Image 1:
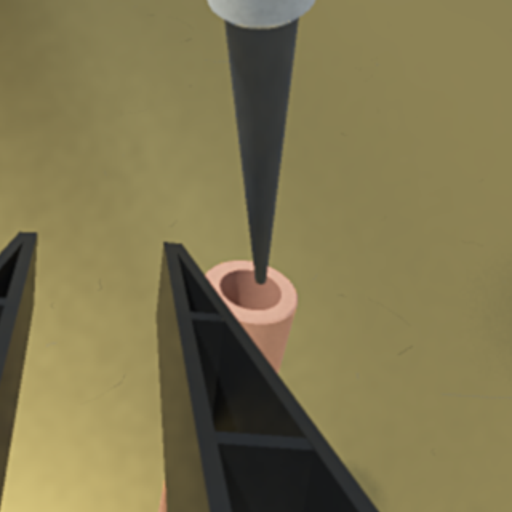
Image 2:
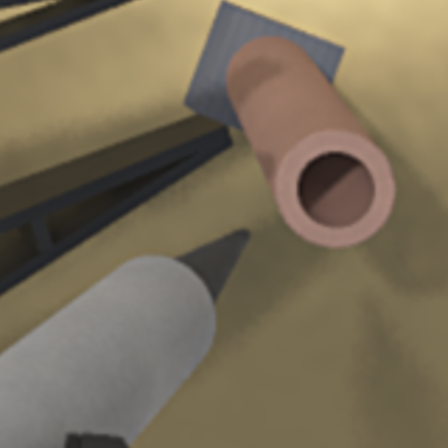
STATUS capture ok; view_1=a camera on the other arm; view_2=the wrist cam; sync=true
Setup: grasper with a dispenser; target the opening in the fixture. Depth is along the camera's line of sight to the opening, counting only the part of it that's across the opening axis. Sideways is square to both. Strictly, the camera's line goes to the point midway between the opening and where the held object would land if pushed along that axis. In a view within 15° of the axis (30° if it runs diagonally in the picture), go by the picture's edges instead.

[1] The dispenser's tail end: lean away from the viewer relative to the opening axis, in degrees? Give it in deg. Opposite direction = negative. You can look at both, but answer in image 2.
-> -12.9

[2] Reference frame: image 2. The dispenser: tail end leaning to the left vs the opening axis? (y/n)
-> Yes

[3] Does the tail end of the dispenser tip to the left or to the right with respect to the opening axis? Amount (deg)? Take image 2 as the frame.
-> 11.1° left

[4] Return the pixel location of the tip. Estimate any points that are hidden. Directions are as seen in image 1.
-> (260, 280)

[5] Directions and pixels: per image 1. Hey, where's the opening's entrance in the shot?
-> (250, 289)

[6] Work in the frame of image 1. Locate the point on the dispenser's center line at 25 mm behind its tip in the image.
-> (261, 172)

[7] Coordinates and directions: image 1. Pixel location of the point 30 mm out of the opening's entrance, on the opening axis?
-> (282, 152)

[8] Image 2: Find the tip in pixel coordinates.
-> (244, 234)

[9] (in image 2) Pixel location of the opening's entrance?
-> (335, 189)

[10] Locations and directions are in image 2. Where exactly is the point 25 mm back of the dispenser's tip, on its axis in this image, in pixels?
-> (210, 266)

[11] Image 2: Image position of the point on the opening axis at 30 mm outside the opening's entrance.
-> (372, 251)

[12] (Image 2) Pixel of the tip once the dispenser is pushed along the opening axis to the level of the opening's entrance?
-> (233, 205)

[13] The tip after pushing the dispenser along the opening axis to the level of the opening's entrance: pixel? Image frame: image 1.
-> (245, 345)

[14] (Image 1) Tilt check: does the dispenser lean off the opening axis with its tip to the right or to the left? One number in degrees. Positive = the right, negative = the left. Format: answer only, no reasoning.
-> 8.1
